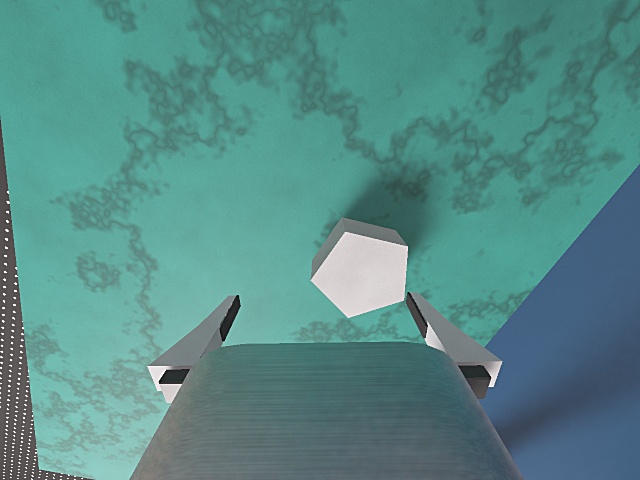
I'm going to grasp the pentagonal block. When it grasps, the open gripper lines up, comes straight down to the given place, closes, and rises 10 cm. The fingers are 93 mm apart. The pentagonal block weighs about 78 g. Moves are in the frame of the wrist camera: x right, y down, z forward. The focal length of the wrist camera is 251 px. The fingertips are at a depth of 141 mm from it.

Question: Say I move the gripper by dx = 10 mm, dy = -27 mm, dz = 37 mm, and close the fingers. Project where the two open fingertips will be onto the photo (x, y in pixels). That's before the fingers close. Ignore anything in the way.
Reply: (270, 249) and (401, 246)

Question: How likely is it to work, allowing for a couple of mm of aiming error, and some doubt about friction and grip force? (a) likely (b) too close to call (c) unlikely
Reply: b

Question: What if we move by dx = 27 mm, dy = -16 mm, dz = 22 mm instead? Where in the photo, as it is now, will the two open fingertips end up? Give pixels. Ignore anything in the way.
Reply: (292, 267) and (436, 264)

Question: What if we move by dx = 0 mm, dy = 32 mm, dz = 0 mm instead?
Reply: (240, 357) and (406, 355)

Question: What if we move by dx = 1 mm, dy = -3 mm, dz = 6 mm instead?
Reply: (246, 293) and (405, 290)

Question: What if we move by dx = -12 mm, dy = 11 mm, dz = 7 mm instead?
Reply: (222, 316) and (381, 313)

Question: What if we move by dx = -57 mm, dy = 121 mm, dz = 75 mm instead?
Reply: (202, 419) and (310, 418)

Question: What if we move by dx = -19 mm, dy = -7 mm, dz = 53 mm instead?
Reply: (236, 274) and (357, 272)

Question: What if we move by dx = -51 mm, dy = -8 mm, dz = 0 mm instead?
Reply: (149, 286) and (315, 283)
